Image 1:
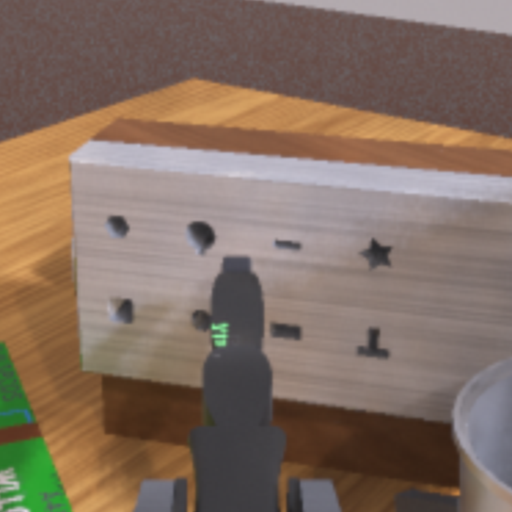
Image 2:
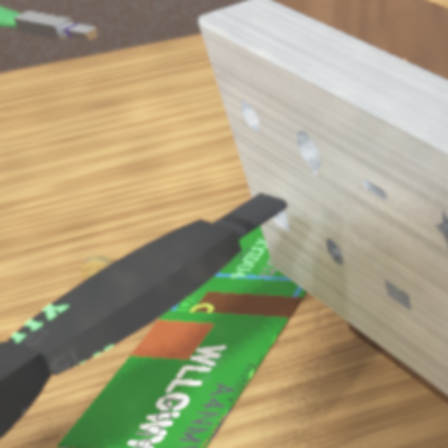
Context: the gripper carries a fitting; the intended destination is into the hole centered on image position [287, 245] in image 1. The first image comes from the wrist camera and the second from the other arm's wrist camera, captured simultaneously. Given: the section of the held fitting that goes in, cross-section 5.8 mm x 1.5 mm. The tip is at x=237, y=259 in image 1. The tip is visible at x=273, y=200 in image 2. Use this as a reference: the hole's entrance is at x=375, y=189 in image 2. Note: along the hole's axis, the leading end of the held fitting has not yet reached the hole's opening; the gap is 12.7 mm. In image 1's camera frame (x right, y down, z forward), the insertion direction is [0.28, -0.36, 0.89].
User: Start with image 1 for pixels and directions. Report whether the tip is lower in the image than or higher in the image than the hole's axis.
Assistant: higher
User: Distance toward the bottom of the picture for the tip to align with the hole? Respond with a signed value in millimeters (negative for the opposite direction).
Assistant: 1
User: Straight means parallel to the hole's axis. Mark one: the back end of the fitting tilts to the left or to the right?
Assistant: right
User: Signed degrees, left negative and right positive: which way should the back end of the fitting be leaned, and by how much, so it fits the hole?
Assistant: -16°
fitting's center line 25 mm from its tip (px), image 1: x=237, y=314
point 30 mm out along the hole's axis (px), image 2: x=188, y=277
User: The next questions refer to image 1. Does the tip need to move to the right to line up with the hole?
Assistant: yes
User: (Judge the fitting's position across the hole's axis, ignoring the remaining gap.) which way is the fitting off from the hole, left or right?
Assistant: left
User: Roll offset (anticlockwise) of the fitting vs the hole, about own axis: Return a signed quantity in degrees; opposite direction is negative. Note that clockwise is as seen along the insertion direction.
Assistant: 0
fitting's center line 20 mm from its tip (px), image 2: x=166, y=269
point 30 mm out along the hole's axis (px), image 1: x=247, y=306
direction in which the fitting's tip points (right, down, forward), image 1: [0.00, -0.36, 0.93]
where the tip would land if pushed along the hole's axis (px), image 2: x=347, y=167
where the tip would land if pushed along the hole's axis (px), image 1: x=254, y=236
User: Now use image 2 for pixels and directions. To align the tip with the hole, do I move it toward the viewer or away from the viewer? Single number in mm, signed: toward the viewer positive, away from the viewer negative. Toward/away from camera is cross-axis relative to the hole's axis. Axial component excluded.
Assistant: 5
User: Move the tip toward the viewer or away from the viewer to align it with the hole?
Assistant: toward
